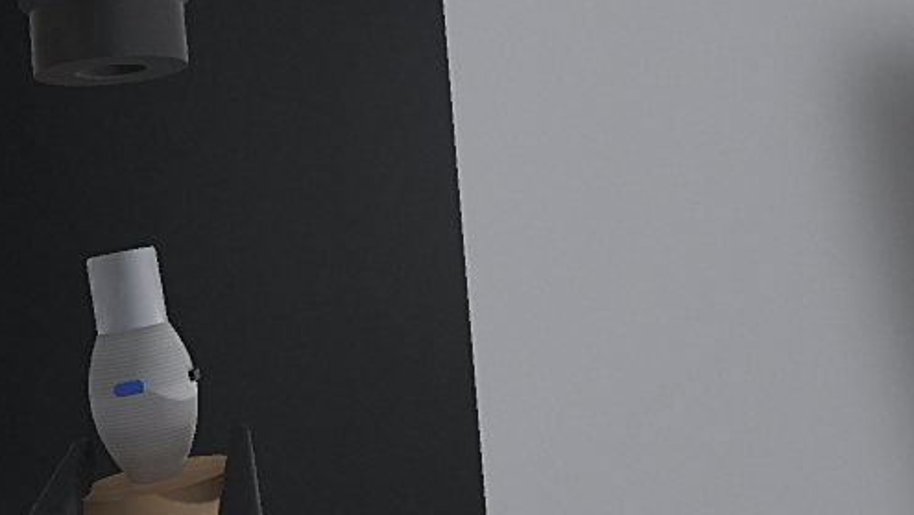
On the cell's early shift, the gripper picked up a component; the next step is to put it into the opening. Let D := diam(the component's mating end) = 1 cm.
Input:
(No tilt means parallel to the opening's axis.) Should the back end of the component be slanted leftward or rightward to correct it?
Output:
It should be slanted leftward.
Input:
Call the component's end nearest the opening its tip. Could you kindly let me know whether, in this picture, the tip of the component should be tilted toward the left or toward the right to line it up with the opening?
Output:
The tip should be tilted toward the right.
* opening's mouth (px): (111, 71)
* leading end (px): (120, 253)
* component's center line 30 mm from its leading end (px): (156, 468)
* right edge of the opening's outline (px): (146, 68)
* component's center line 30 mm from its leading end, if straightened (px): (138, 471)
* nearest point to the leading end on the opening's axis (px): (126, 252)
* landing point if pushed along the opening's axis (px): (106, 74)
